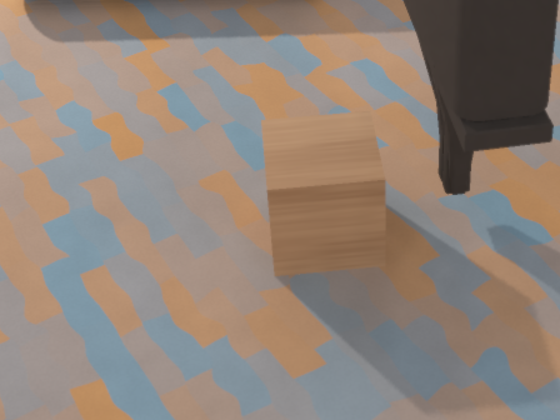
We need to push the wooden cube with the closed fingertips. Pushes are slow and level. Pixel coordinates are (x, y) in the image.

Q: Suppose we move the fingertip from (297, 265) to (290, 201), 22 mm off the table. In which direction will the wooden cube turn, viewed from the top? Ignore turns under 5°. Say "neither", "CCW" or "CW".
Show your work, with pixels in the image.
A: In the image, it goes mostly up.
The center of mass is at (323, 192). Projected to the push's height, it's at (322, 179).
The push's line passes left of the center of mass.
Pushing up, left of the center of mass, turns it clockwise.
Answer: CW
